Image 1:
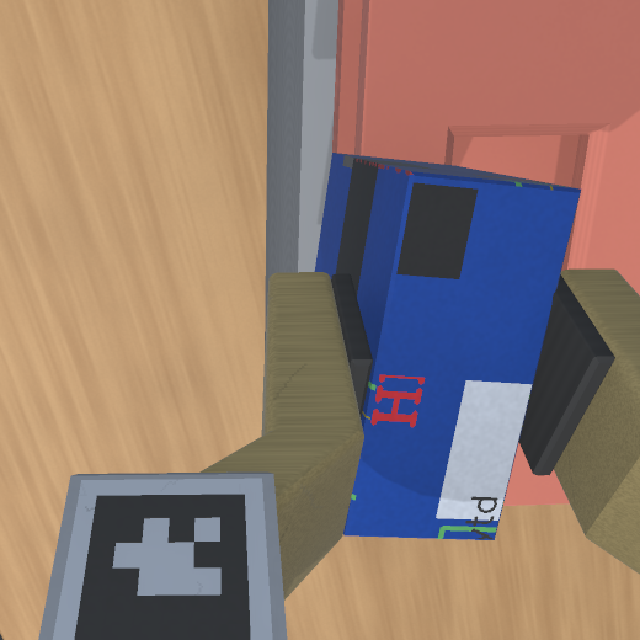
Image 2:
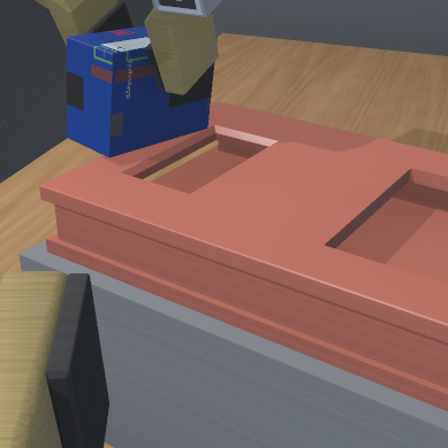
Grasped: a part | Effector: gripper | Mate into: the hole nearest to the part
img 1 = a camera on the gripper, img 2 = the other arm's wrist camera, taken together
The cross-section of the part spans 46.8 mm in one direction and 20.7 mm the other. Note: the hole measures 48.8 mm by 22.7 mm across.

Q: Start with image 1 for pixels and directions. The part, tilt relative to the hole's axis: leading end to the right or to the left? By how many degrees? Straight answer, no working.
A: left, 4°
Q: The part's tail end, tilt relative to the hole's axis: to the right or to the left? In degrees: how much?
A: right, 4°
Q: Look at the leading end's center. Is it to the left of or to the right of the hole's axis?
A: left
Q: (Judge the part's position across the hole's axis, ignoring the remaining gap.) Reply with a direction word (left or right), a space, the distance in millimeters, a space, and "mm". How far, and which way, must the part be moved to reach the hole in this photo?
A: right 25.1 mm
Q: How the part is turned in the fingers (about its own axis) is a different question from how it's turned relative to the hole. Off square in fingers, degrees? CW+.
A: +7°
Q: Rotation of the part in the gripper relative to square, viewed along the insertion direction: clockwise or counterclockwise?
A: Clockwise
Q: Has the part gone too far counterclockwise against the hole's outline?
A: No
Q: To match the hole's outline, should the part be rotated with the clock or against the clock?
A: against
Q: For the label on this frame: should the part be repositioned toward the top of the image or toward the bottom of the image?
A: Top
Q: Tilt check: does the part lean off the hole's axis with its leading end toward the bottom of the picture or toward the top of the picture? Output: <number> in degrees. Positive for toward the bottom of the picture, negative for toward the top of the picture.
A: 3
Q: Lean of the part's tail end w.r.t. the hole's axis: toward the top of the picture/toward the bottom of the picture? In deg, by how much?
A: up, 3°
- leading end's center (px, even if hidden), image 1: (369, 297)
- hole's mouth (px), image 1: (508, 279)
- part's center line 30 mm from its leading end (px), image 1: (447, 365)
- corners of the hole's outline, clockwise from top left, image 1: (459, 138), (596, 136), (551, 402), (431, 405)
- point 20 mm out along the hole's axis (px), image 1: (572, 322)
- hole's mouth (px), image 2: (203, 155)
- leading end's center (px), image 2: (140, 133)
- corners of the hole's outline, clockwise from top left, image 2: (129, 172), (215, 127), (270, 141), (188, 190)
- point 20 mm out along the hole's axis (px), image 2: (203, 96)
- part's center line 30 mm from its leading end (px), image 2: (145, 44)
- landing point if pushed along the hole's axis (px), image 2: (140, 140)
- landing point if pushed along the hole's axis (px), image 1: (365, 292)
